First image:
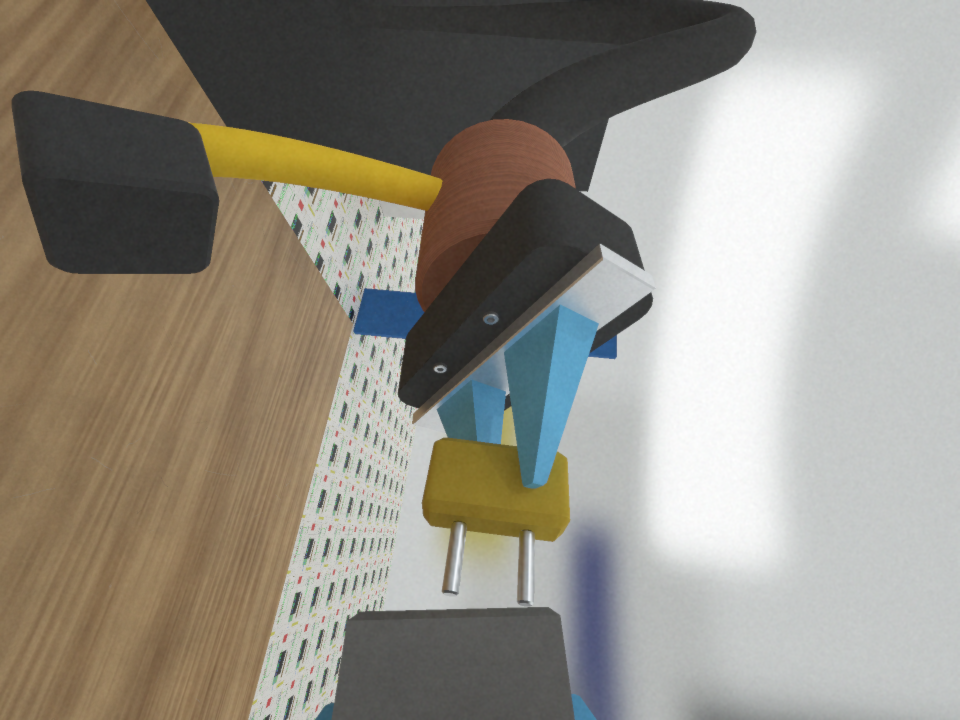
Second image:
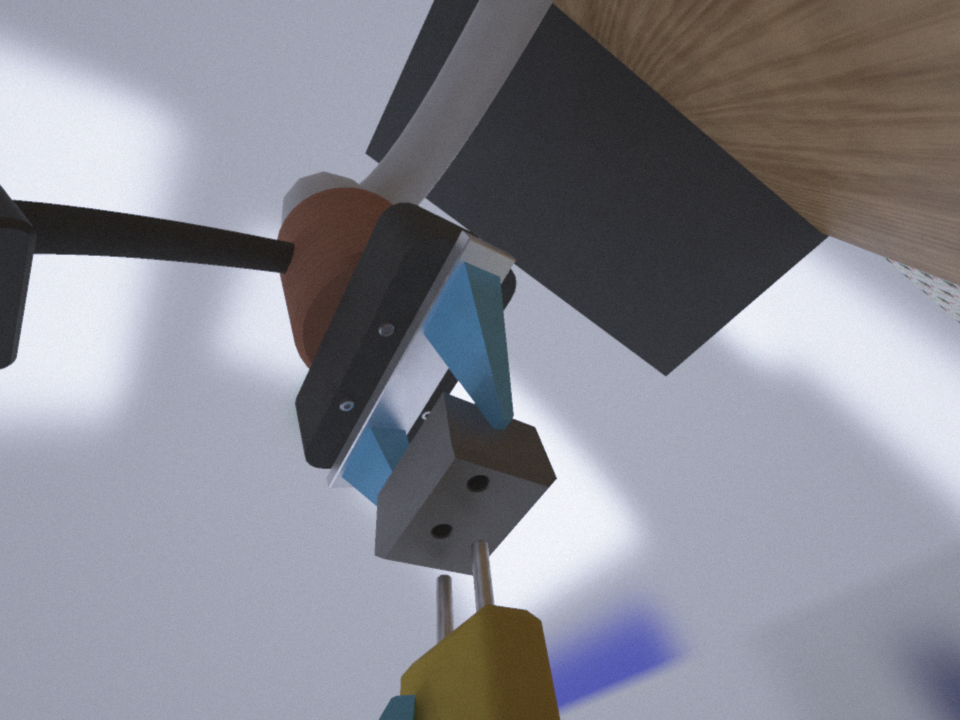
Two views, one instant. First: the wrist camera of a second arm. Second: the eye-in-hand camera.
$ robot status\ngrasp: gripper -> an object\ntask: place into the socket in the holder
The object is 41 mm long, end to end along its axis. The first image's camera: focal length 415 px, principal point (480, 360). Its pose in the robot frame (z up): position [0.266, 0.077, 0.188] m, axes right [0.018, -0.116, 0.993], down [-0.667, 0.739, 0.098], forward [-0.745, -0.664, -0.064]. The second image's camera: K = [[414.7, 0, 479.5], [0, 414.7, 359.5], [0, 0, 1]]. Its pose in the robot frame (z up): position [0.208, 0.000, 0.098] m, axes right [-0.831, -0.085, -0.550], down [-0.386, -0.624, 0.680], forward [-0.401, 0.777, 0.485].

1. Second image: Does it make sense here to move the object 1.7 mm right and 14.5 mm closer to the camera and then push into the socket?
Not yet. Tilt the object's rear end 4.3° right and 6.3° closer to the camera, pivoting on its tip. Then make that move, and guide it straight in.
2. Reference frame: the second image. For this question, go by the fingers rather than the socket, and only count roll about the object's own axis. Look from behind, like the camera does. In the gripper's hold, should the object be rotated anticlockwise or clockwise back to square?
It should be rotated anticlockwise by 29.4 degrees.
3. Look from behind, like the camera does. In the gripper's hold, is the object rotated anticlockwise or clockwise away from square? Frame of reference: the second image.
It's rotated clockwise by 29.4 degrees.
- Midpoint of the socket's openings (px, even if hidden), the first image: (434, 618)
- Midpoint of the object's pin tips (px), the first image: (487, 599)
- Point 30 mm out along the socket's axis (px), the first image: (438, 492)
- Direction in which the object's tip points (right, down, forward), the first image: [-0.10, 0.74, -0.67]
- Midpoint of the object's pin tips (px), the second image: (460, 561)
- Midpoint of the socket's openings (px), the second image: (459, 508)
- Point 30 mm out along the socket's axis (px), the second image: (478, 634)
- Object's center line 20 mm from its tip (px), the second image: (466, 649)
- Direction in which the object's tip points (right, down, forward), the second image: [-0.10, -0.62, 0.78]
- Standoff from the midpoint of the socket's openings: 5.0 mm
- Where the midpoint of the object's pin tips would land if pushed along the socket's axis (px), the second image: (458, 544)
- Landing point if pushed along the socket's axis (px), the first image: (488, 623)
